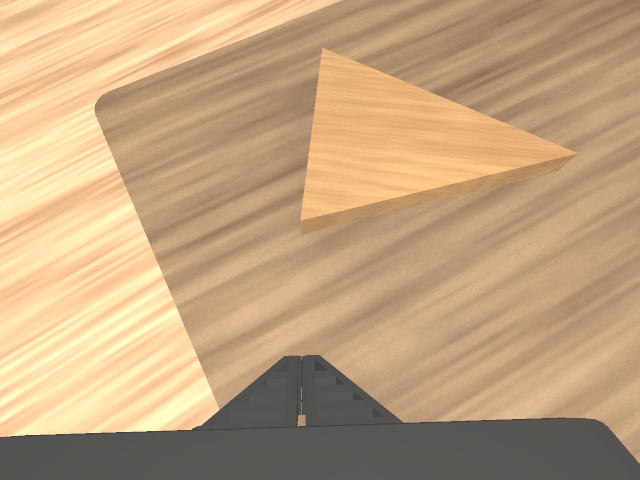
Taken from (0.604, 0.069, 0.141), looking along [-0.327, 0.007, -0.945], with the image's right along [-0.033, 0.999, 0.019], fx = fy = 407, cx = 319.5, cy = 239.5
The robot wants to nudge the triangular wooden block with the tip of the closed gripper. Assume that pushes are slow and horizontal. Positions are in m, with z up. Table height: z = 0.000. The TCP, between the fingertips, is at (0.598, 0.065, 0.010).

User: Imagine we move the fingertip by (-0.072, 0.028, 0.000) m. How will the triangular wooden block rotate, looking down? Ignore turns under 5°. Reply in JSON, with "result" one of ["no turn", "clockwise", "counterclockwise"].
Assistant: {"result": "clockwise"}

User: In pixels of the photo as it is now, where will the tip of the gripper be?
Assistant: (387, 161)
